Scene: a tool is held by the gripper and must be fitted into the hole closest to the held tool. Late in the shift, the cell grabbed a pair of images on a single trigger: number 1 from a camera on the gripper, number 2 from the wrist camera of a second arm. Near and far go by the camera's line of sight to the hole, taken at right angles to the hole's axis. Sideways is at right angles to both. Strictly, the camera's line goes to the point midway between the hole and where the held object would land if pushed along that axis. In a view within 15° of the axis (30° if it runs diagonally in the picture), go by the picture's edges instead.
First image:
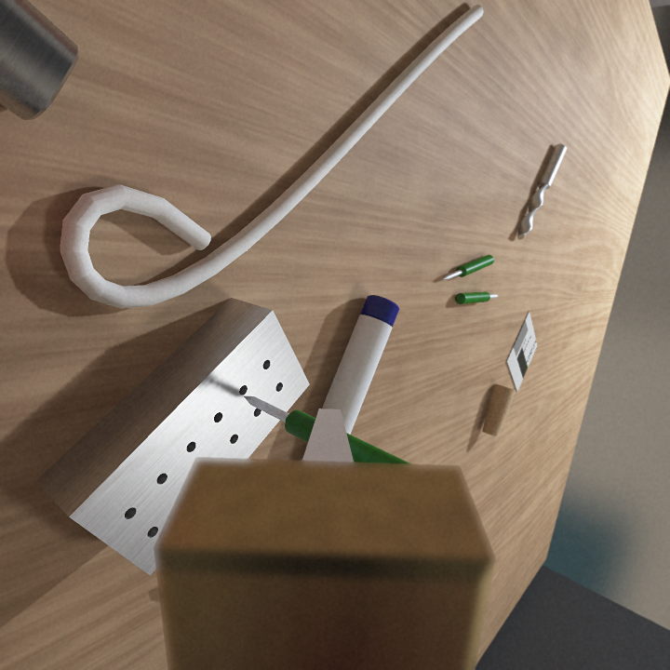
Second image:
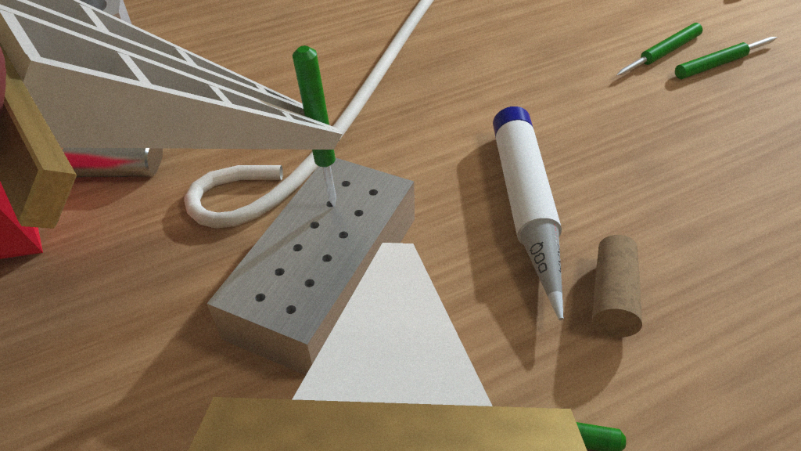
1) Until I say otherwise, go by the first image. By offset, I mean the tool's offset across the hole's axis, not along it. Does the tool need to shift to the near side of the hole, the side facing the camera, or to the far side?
near
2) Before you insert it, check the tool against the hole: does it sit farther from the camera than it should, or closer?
Farther
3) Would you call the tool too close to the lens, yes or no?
No
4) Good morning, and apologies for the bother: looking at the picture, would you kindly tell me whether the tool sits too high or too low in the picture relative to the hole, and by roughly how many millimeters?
Too low, by 1.7 mm
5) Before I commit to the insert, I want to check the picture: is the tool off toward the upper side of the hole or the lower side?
It's off toward the lower side in the picture.
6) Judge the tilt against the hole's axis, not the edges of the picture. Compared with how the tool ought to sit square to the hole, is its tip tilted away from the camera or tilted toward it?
Away from the camera
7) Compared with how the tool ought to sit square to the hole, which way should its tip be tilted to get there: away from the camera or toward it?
Toward it
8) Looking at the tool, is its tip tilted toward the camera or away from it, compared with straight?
away
